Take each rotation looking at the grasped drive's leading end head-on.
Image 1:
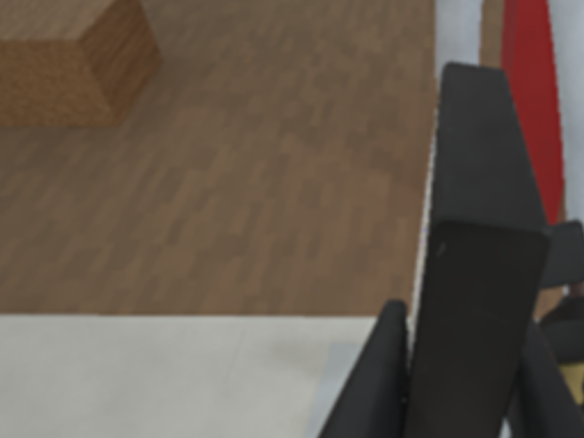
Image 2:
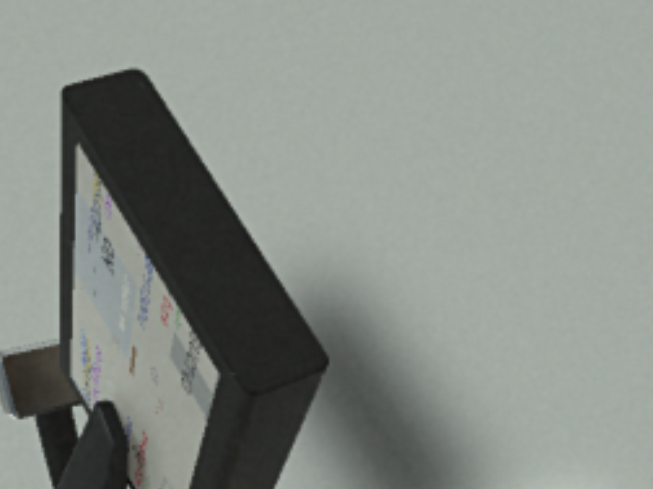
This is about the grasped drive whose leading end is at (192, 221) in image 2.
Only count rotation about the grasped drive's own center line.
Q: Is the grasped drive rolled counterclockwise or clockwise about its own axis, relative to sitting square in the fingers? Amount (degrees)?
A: counterclockwise, 8 degrees

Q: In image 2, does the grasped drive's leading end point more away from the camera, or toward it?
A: toward

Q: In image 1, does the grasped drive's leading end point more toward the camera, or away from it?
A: away

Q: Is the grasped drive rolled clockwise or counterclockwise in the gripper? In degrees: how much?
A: counterclockwise, 8 degrees
